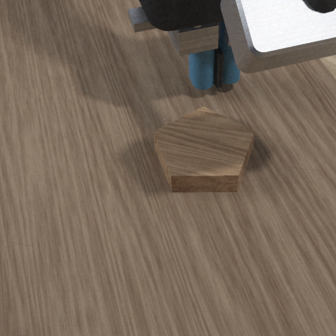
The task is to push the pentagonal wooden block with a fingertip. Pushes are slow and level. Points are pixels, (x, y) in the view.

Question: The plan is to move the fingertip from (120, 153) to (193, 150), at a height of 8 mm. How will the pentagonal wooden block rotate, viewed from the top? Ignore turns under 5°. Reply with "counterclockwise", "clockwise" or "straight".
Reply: straight
